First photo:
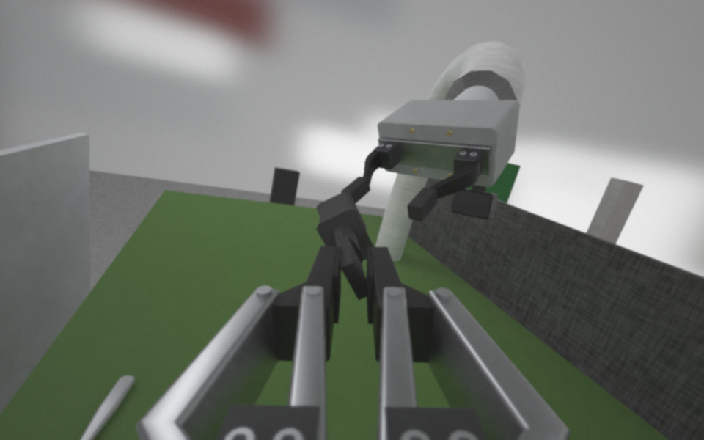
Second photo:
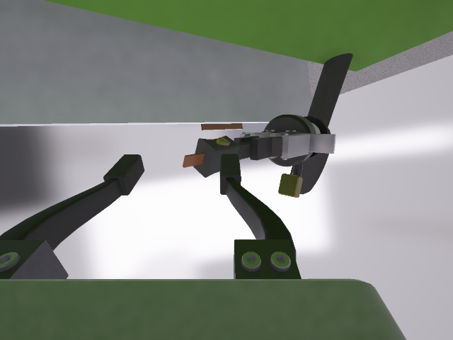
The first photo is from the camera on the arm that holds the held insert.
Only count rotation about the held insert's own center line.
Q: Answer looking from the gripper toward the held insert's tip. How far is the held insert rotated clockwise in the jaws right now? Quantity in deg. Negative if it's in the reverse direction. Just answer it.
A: -25
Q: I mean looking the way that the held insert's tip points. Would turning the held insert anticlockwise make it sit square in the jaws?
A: no
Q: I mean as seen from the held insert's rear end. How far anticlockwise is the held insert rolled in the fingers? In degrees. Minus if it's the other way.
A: 25
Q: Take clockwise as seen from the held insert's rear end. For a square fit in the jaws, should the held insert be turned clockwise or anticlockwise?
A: clockwise
